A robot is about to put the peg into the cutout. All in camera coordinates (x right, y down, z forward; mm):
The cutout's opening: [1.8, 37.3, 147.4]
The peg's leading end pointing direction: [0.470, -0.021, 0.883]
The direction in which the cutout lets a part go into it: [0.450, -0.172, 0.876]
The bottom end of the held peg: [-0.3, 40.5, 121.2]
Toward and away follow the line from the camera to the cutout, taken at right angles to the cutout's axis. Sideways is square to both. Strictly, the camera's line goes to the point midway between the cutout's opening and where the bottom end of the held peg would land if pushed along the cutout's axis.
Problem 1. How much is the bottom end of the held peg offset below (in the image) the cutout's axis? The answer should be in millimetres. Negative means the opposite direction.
6
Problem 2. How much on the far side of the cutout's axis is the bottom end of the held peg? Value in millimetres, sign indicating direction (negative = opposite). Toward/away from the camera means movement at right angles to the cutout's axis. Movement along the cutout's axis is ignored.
-8
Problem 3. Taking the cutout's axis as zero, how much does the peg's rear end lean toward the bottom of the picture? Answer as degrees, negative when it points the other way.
-7
